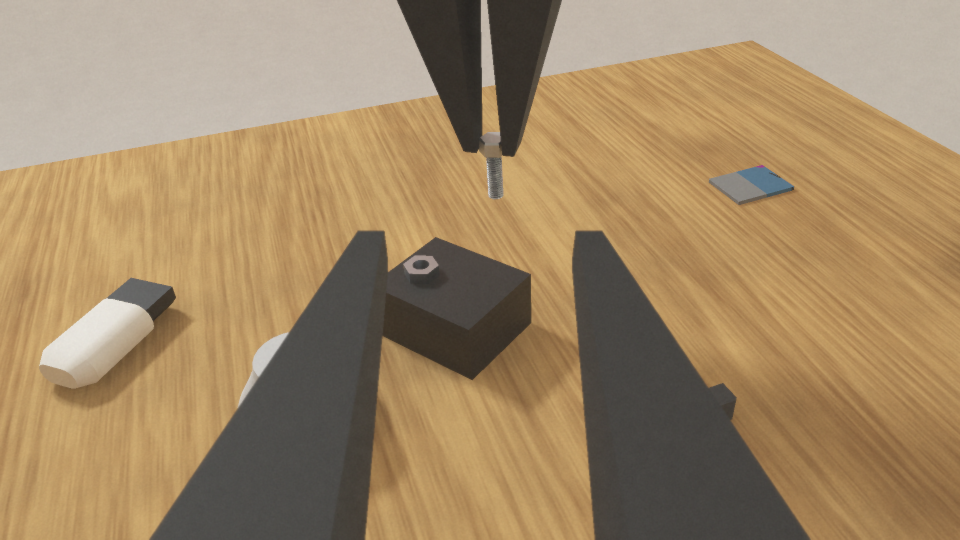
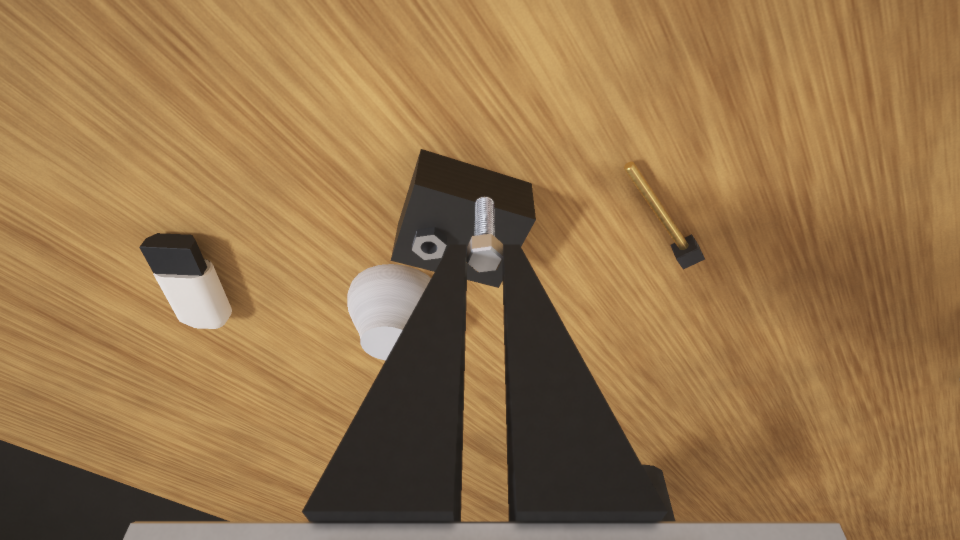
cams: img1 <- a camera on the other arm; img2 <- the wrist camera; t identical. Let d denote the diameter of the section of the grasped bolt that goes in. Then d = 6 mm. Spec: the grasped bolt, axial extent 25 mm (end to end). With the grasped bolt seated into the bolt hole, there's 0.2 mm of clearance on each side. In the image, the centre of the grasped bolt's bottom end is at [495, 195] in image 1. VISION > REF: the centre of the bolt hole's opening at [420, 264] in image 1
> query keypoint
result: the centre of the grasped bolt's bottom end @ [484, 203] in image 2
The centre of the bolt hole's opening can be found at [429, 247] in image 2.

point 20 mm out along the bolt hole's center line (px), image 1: [415, 219]
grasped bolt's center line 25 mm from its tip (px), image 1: [492, 138]
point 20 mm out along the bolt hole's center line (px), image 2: [424, 285]
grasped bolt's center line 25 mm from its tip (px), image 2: [484, 260]
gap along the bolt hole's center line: 14.5 mm
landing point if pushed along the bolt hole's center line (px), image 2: [484, 177]
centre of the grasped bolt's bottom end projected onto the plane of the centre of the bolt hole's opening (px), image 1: [497, 227]

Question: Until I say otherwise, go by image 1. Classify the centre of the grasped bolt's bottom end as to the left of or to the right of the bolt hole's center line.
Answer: right

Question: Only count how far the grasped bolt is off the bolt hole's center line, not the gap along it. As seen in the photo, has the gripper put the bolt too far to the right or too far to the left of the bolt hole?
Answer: It has put it too far to the right.

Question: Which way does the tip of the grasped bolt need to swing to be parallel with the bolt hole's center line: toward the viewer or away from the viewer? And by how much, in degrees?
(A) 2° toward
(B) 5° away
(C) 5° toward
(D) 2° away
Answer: A

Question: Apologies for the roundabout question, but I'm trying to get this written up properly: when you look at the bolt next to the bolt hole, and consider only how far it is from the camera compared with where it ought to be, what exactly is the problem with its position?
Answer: It's too far from the camera

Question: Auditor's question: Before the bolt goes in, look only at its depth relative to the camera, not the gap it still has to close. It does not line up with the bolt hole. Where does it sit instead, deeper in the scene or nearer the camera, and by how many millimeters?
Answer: Deeper in the scene, 21.8 mm
